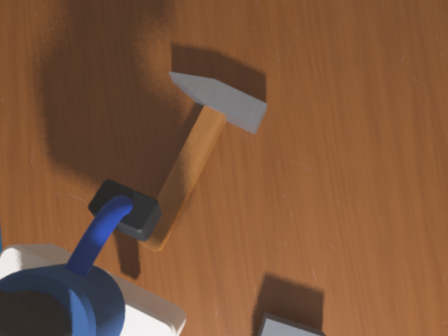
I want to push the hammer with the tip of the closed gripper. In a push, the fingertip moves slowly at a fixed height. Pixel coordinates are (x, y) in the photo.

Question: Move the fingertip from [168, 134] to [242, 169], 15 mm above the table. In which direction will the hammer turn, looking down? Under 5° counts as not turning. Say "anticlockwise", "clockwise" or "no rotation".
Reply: anticlockwise
